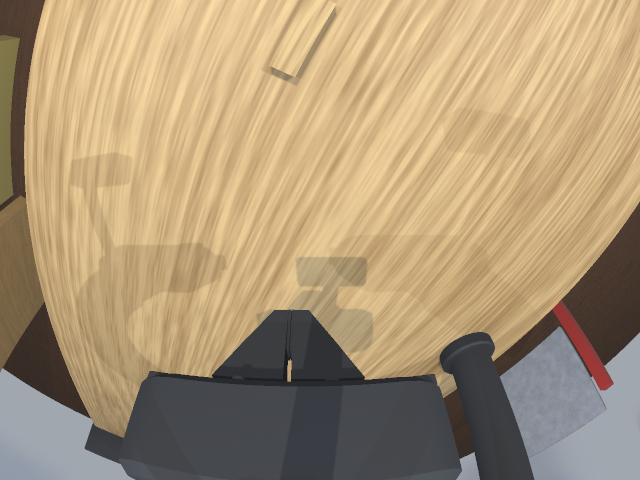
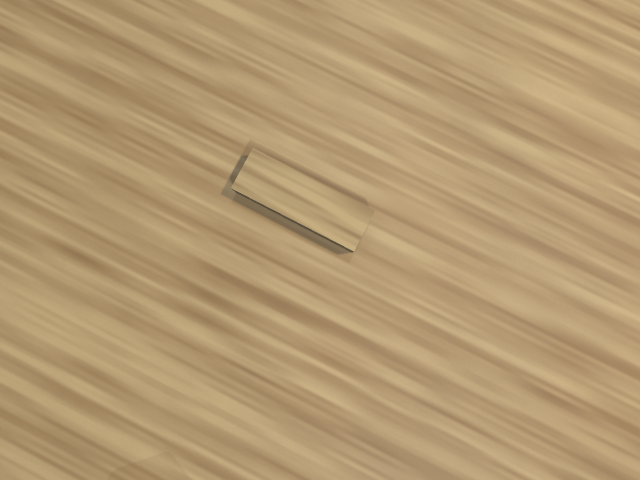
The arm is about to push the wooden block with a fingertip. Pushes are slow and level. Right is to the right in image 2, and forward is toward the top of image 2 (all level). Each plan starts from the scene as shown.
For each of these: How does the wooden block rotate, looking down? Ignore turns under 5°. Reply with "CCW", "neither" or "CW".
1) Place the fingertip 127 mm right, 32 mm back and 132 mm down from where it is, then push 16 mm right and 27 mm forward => CCW
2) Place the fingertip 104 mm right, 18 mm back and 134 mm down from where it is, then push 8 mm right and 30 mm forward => CW
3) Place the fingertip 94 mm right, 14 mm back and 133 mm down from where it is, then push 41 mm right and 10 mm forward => CW
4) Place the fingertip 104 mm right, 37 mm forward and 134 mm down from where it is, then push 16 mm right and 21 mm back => CCW
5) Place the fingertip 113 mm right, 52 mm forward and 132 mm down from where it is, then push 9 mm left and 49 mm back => CCW
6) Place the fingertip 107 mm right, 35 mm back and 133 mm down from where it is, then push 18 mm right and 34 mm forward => CW
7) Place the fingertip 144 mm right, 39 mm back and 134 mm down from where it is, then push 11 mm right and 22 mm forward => CCW
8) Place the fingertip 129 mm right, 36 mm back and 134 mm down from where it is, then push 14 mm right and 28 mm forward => CCW
